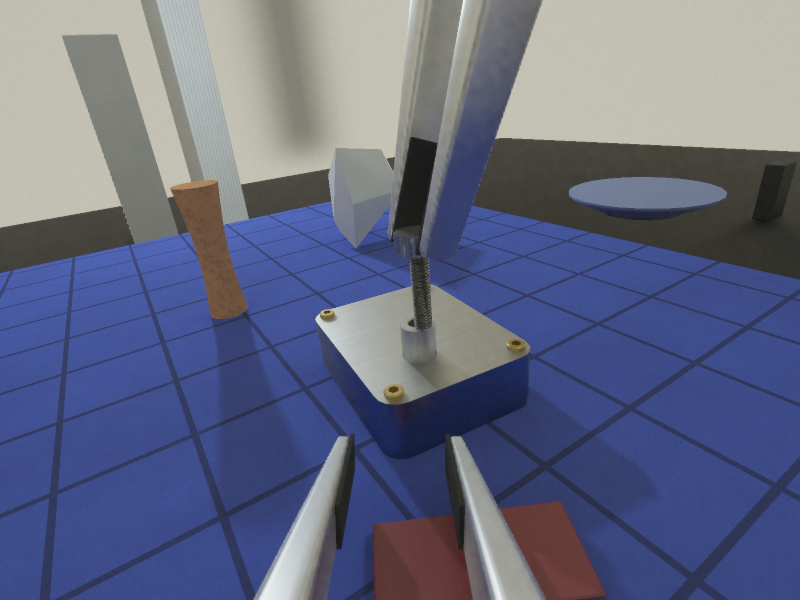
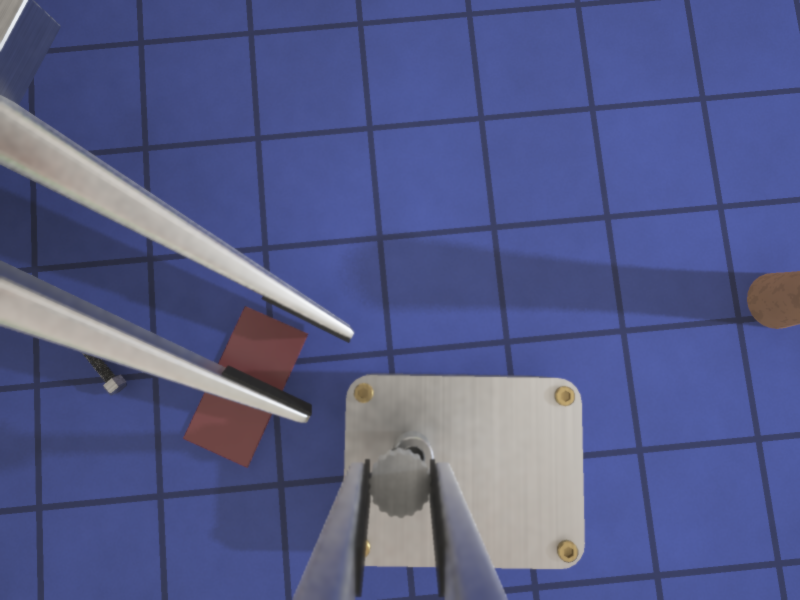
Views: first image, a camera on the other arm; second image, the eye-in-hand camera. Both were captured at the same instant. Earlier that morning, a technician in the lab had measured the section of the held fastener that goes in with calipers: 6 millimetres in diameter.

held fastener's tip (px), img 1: [423, 326]
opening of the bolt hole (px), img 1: [417, 322]
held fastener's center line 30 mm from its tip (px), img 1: [417, 236]
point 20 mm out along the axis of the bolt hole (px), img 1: [412, 265]
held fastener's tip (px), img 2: [397, 457]
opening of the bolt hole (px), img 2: [413, 457]
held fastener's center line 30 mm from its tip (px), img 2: [400, 483]
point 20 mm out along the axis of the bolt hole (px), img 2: [415, 472]
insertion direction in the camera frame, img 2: [0.00, 0.11, 0.99]
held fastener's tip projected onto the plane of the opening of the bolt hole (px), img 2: [398, 457]
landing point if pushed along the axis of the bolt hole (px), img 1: [423, 327]
